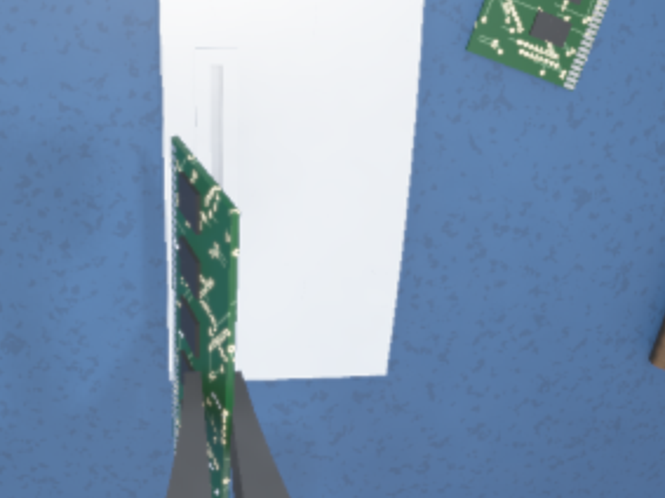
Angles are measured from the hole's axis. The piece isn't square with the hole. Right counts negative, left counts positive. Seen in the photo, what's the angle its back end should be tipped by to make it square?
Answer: 15°
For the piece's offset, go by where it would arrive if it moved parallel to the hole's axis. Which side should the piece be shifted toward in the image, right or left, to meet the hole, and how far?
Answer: Right, 11.7 mm
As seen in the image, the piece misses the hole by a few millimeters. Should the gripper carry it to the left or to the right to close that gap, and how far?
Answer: To the right, 11.7 mm
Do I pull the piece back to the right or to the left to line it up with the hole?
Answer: right
